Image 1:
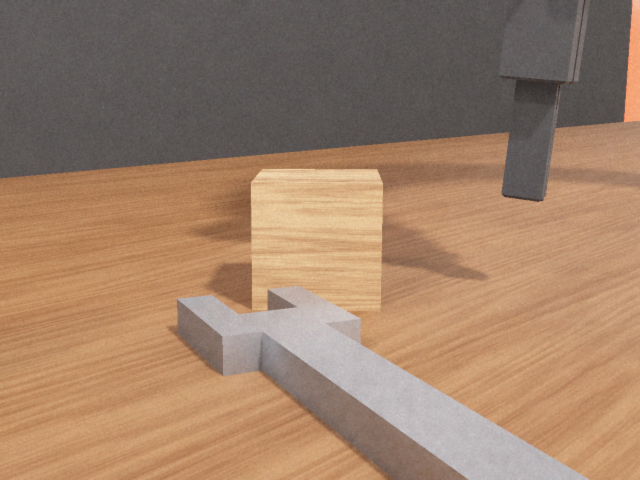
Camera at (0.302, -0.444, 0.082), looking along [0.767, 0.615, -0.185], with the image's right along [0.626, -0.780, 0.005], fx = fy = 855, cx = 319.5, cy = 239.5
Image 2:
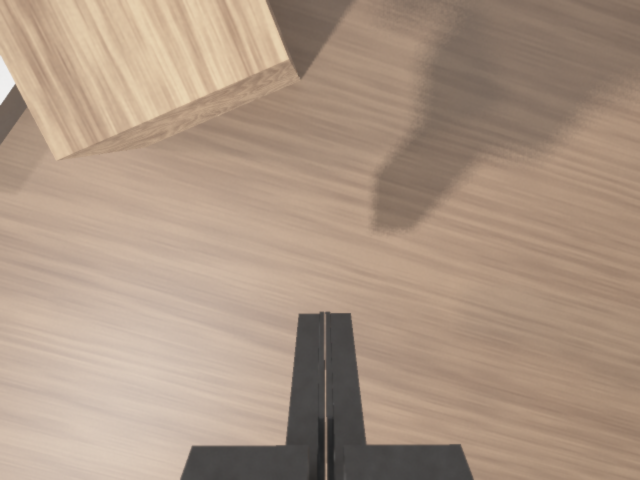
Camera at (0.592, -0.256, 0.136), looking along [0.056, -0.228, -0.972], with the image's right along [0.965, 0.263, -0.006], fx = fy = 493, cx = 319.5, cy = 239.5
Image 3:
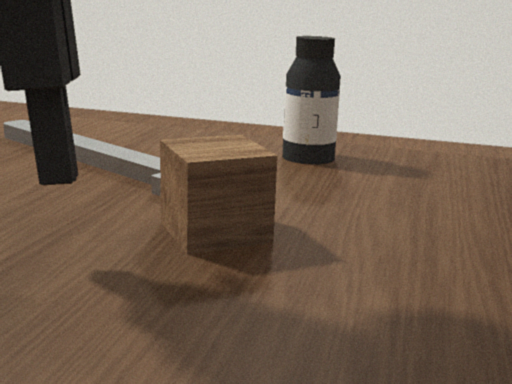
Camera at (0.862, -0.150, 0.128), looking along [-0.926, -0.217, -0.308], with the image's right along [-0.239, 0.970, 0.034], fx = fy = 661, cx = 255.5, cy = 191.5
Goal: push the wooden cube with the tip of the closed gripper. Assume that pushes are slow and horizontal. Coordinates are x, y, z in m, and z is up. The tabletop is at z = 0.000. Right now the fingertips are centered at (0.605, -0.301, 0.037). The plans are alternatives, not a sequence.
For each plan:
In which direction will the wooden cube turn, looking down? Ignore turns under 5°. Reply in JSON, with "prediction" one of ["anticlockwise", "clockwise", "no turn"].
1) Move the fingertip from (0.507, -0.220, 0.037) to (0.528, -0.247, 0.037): {"prediction": "anticlockwise"}
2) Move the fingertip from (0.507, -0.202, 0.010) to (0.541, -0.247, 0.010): {"prediction": "anticlockwise"}
